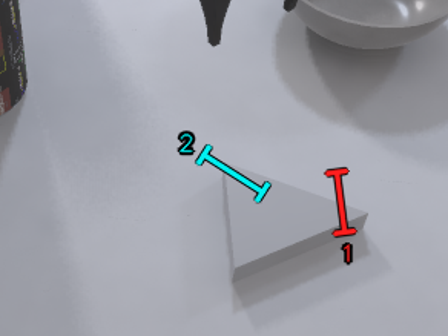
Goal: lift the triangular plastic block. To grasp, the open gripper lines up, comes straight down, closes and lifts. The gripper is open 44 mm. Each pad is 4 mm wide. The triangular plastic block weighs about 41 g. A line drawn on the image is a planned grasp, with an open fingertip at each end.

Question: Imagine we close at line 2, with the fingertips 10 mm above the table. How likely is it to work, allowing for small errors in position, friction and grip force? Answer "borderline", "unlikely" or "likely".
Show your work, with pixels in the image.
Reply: Open fingertips: (203, 154) and (262, 192)
Way in: a finger hits the triangular plastic block at (265, 185).
Answer: unlikely
